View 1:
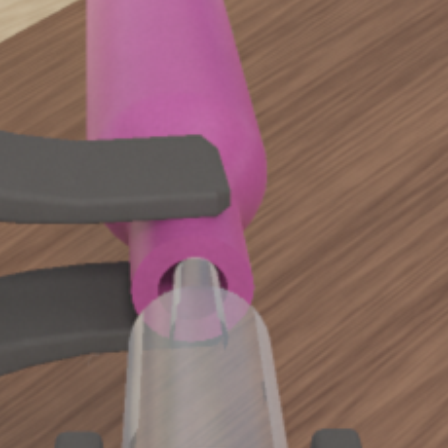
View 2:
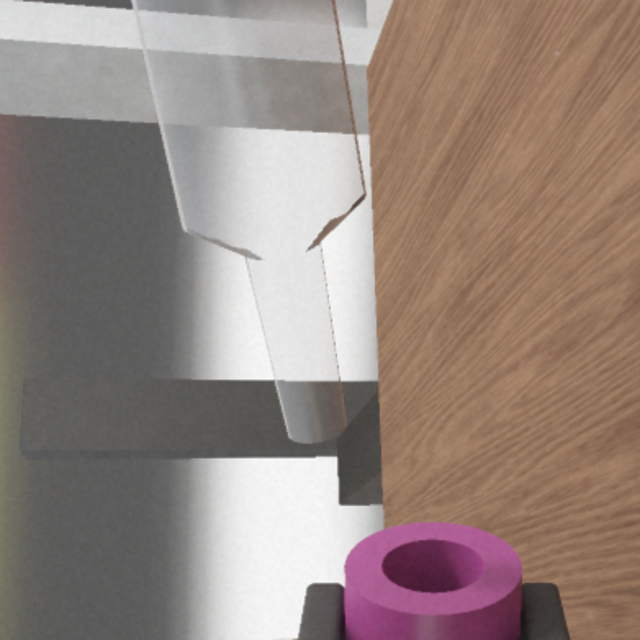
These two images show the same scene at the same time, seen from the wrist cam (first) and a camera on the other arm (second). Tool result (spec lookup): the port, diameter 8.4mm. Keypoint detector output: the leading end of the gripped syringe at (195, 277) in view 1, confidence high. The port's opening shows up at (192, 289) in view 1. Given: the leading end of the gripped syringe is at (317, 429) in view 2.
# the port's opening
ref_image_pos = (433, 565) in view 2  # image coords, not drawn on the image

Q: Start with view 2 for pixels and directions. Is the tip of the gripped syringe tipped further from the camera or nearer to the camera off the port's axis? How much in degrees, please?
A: further, 2.8°

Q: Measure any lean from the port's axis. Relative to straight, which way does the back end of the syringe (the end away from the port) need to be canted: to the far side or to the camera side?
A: Far side

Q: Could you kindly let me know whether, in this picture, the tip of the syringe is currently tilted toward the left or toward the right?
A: The tip is tilted toward the right.

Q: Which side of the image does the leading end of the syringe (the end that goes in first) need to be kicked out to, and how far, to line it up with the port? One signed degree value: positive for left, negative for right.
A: 8.3°
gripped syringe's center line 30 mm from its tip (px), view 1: (202, 411)
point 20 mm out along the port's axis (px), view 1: (206, 389)
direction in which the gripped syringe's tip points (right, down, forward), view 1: [0.02, -0.25, 0.97]
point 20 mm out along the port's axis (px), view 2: (434, 334)
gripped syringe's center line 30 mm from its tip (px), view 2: (243, 46)
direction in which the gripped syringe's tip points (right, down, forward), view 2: [0.14, 0.93, 0.34]
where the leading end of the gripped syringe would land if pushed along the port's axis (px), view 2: (321, 568)
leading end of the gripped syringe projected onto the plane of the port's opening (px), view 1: (188, 222)
